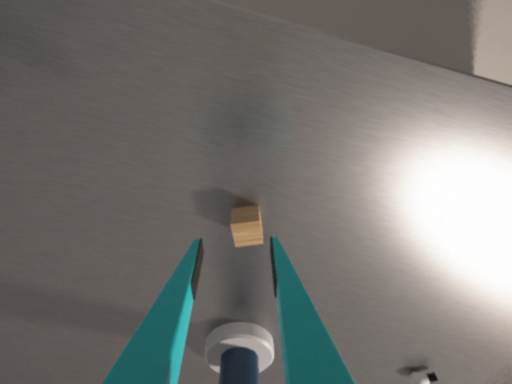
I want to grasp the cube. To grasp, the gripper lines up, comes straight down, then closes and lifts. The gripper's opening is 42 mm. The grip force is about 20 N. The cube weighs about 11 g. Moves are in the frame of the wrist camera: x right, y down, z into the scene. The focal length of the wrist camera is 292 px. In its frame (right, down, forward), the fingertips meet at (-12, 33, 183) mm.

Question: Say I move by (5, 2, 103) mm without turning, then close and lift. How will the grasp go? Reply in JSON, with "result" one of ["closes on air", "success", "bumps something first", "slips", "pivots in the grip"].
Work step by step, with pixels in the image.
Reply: Open fingertips: (227, 228) and (270, 227)
Their height above the table: 10 mm
Way in: clear.
The fingers overlap it by 16 mm from their tips.
Width at the pads: 27 mm
Once gripped, the pads press on it about 5° from head-on.
Weight: about 11 g
Center of mass: (247, 225), 5 mm horizontally from the middle of where it's gripped
The pads can hold that.
Answer: {"result": "success"}
